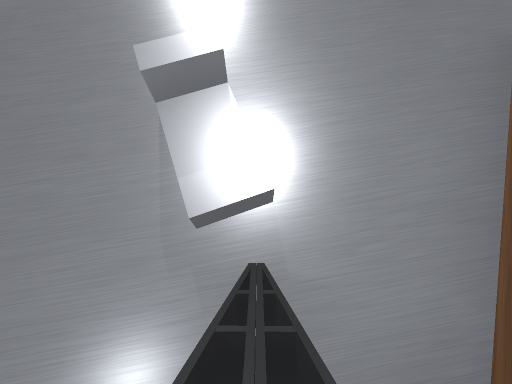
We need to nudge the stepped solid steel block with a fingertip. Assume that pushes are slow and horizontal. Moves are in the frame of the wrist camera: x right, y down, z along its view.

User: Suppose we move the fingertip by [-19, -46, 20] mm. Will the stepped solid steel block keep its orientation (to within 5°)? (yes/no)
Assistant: yes
